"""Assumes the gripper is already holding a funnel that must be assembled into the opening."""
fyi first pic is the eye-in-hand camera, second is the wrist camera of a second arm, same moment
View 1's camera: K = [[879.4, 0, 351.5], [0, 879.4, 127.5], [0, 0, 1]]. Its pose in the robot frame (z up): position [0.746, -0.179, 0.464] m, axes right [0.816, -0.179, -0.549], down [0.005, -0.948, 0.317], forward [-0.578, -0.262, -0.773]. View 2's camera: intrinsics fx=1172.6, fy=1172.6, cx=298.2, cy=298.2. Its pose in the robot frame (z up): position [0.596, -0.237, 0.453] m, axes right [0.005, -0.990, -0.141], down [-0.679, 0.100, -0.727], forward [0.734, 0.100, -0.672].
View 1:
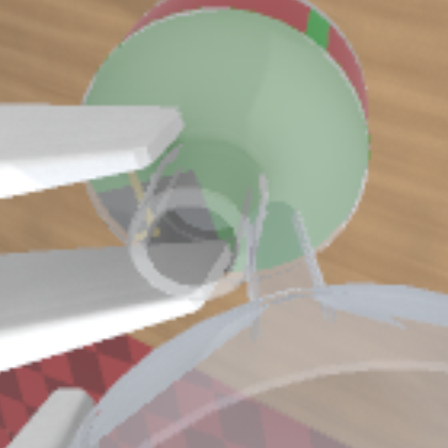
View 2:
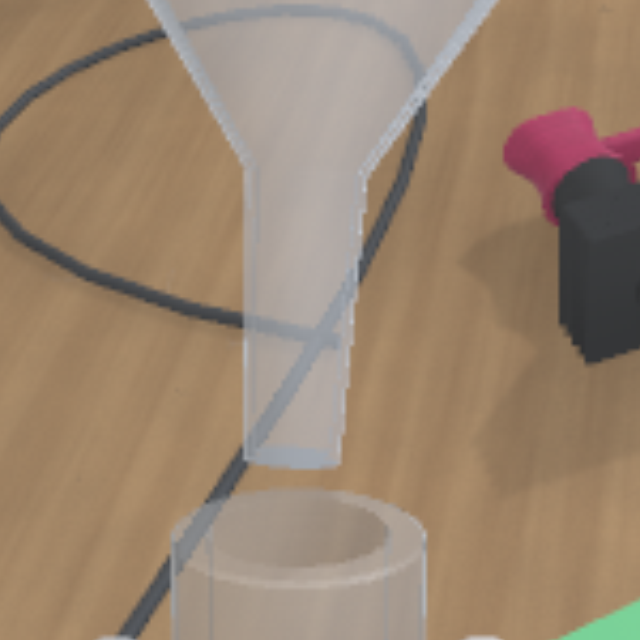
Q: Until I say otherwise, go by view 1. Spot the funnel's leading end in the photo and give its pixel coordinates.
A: (273, 226)
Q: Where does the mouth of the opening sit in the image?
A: (192, 246)
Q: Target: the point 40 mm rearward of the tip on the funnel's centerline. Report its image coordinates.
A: (310, 407)
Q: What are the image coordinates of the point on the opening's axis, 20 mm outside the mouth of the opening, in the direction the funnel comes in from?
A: (165, 324)
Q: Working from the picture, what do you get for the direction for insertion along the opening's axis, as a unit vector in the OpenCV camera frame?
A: [0.00, -0.38, 0.93]
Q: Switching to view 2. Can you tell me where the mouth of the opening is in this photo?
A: (298, 530)
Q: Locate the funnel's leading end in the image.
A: (291, 460)
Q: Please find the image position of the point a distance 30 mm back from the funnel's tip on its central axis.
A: (309, 117)
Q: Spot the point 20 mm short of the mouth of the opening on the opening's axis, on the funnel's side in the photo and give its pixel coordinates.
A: (298, 272)
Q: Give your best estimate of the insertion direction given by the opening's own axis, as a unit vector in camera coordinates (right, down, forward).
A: [0.00, 0.98, 0.18]
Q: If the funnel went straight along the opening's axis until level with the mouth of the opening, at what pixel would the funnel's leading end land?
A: (291, 473)
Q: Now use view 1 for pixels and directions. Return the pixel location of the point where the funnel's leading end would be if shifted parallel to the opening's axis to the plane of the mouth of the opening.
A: (274, 222)
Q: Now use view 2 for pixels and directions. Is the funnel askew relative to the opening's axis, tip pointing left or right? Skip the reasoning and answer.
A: left
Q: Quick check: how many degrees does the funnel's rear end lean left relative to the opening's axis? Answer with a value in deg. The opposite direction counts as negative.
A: -3
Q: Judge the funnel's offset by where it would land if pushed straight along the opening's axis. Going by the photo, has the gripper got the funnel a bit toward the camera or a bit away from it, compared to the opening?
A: A bit away from the camera, 13.2 mm.
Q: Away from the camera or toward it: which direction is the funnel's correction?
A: Toward the camera.
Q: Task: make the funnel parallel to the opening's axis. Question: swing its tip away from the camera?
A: yes
